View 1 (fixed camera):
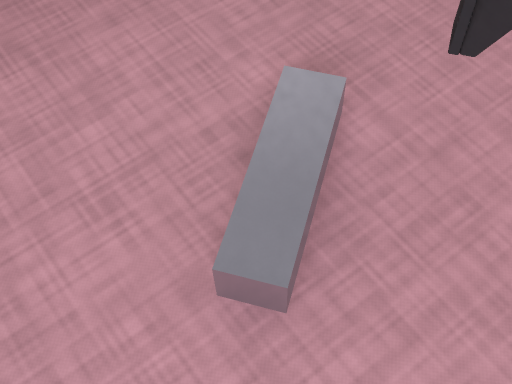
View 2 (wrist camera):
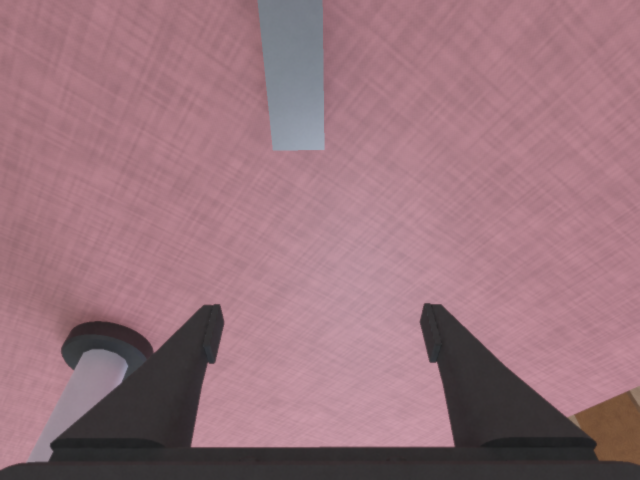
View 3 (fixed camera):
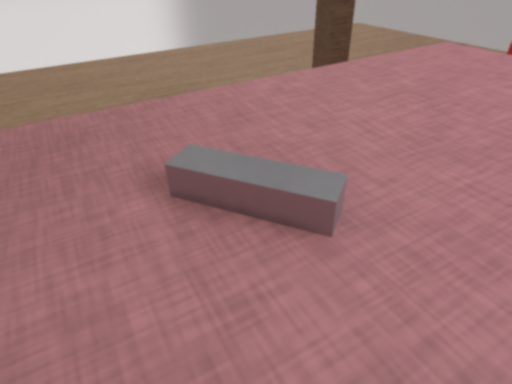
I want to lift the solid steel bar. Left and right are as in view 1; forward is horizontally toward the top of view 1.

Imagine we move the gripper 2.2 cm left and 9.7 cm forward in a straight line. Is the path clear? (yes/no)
yes
